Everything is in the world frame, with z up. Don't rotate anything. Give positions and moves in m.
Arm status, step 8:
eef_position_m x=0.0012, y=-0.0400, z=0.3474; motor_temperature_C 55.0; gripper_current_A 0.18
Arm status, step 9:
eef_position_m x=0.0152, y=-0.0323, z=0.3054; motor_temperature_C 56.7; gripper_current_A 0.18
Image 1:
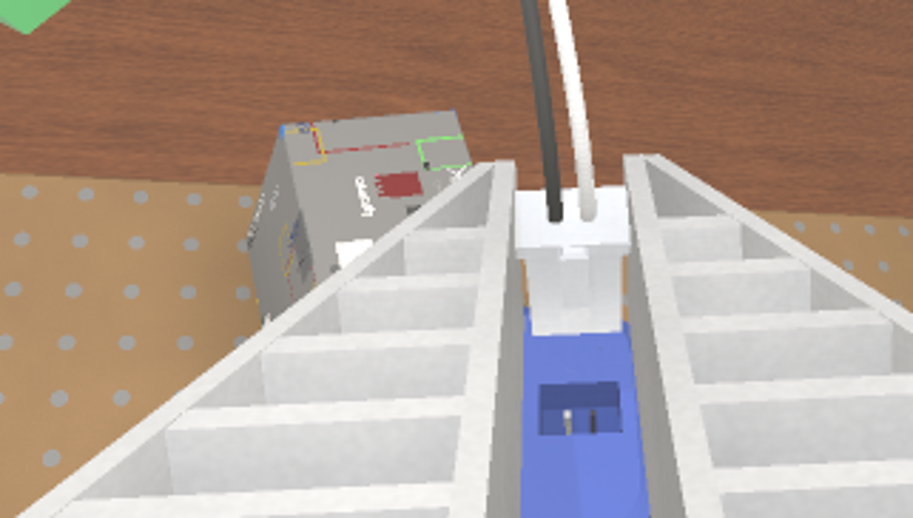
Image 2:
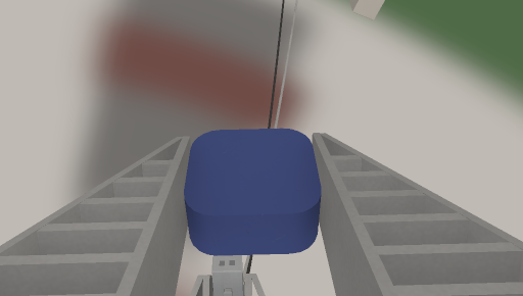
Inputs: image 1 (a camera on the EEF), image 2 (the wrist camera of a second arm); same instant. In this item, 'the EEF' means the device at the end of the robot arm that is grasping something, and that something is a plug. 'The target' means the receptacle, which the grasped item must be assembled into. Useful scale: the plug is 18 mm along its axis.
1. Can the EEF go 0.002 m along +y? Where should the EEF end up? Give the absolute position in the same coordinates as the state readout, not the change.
x=0.0152, y=-0.0303, z=0.3054

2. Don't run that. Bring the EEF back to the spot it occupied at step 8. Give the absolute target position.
x=0.0012, y=-0.0400, z=0.3474
